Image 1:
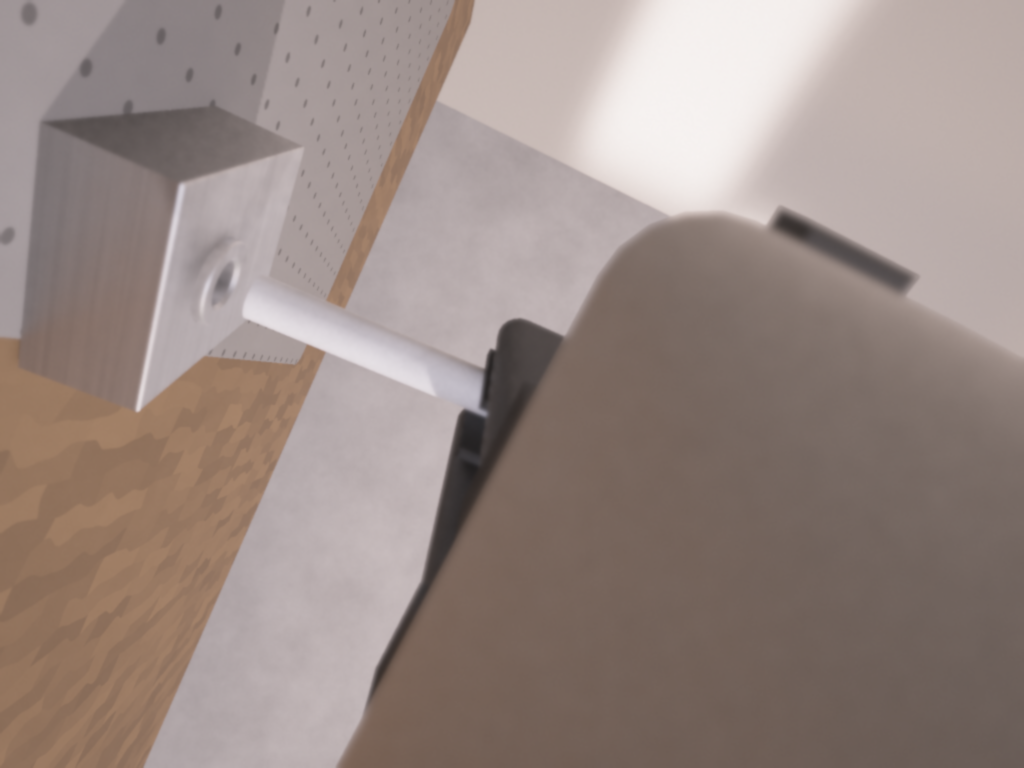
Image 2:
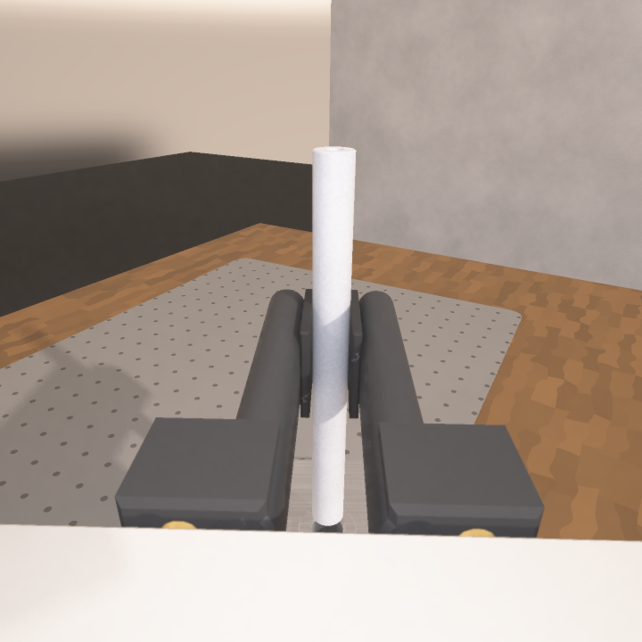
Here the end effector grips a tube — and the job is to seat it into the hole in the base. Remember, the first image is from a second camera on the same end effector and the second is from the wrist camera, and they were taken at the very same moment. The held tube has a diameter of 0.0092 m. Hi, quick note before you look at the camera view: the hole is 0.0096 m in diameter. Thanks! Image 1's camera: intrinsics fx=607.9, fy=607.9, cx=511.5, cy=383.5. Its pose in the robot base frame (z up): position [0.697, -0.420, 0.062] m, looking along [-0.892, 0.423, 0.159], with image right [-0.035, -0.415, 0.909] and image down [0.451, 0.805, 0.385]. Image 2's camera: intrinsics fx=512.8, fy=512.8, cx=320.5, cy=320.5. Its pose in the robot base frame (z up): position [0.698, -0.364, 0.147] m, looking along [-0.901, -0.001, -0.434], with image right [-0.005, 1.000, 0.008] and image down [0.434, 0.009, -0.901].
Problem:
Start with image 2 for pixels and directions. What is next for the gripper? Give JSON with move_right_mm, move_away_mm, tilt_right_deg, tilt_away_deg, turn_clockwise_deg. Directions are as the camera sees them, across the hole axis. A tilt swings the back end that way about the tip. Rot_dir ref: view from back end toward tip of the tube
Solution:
{"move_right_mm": 0.0, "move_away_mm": 0.1, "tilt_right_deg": 0, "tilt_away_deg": 0, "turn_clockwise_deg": 0}
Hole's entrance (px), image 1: (226, 284)
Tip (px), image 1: (254, 296)
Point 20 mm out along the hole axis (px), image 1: (324, 325)
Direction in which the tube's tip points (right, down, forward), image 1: [-0.91, -0.39, -0.16]
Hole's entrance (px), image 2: (327, 527)
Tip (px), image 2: (327, 513)
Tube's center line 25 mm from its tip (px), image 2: (328, 447)
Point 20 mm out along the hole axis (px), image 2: (328, 476)
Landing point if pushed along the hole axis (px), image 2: (327, 527)
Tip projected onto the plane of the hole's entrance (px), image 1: (226, 284)
